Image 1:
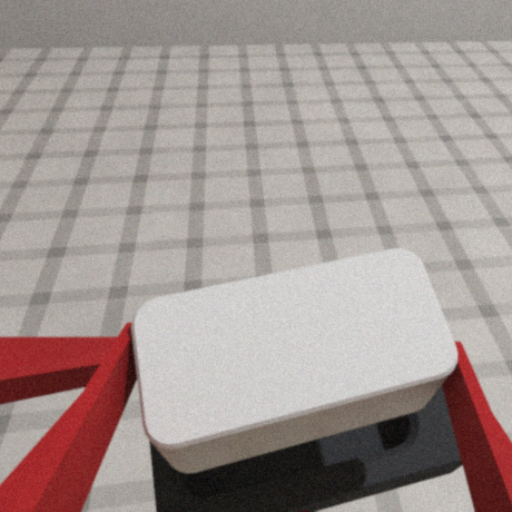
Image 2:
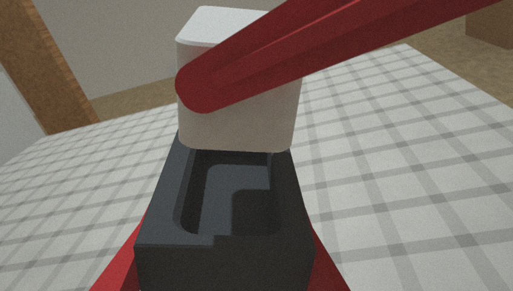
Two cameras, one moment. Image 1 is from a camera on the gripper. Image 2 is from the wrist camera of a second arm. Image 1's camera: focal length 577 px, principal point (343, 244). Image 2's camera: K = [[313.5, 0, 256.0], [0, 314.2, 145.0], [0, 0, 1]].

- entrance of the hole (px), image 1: (292, 410)
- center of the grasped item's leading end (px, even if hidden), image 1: (294, 377)
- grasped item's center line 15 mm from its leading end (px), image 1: (295, 352)
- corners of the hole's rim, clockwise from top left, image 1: (167, 381), (383, 333), (418, 440), (182, 502)
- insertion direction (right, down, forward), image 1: [-0.10, 0.52, 0.85]
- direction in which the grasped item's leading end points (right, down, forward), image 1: [-0.10, 0.51, 0.86]
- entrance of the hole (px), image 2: (233, 168)
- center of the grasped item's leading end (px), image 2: (235, 104)
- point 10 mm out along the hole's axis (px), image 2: (235, 142)
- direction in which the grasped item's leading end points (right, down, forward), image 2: [-0.09, 0.86, 0.50]
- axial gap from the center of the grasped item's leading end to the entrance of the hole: 23 mm
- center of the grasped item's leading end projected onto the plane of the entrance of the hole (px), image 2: (232, 168)
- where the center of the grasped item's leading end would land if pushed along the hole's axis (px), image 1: (291, 408)
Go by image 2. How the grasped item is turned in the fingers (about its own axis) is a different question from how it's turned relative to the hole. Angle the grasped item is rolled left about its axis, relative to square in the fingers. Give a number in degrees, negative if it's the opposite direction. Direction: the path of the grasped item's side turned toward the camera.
-17.5
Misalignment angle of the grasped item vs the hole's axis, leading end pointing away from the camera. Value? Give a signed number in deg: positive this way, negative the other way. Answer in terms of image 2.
0.2
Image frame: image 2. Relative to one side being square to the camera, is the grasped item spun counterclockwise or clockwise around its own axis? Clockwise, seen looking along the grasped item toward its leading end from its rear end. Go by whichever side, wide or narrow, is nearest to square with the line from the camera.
counterclockwise
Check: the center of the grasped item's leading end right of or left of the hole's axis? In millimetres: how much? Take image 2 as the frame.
0 mm
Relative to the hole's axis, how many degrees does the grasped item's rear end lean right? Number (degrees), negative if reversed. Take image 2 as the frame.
0.7
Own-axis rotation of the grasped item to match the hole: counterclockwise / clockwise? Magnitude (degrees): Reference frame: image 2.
1.1° clockwise
